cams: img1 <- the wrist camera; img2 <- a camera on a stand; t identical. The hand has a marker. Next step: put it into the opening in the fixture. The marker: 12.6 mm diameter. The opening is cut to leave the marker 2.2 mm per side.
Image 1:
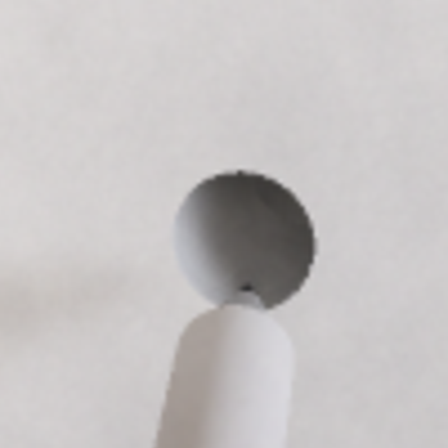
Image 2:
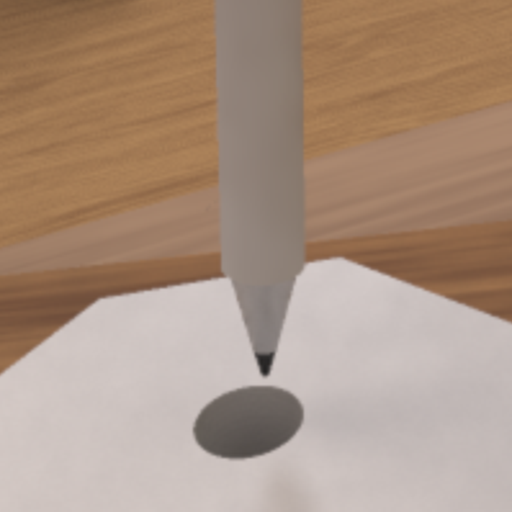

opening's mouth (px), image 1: (243, 242)
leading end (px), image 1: (247, 289)
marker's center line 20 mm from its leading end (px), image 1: (234, 363)
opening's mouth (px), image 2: (248, 421)
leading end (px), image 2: (265, 374)
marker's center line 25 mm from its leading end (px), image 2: (262, 229)
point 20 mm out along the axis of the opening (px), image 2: (229, 318)
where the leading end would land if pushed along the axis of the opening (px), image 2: (271, 410)
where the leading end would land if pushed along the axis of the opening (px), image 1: (261, 271)
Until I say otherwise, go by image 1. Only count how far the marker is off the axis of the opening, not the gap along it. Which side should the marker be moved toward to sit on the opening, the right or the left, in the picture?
left
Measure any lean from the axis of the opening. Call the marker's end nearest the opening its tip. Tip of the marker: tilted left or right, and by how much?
Left by 8.8°
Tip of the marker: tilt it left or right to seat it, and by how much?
Right by 8.8°
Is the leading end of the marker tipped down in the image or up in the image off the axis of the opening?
up
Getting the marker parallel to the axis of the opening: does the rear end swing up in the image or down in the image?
up
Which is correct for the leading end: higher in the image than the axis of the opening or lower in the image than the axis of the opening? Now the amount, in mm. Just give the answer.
3.4 mm lower
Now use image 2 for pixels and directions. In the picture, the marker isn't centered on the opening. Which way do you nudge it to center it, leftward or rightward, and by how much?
Leftward, 3.8 mm
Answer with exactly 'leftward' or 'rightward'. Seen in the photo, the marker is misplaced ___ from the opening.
rightward
